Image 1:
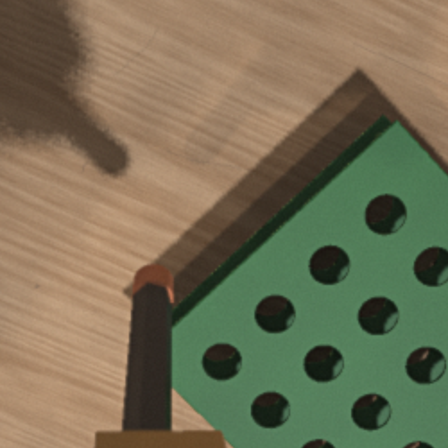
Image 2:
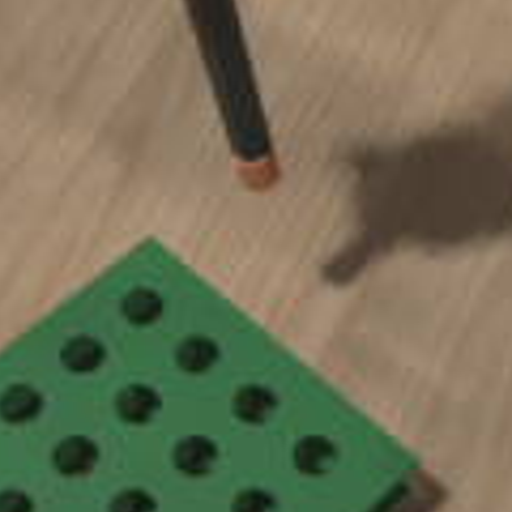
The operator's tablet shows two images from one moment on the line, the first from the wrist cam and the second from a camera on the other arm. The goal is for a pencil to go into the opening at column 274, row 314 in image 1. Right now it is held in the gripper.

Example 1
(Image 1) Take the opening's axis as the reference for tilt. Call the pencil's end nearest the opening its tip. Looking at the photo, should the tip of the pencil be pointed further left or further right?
It should be pointed further left.

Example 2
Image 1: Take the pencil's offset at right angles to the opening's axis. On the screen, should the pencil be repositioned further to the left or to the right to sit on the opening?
It should be repositioned further to the right.

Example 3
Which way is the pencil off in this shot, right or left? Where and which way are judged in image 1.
It's off to the left.

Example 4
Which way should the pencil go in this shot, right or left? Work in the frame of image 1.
It should go right.

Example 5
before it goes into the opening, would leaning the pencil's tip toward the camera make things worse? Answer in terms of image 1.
yes

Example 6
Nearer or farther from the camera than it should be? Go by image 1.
nearer
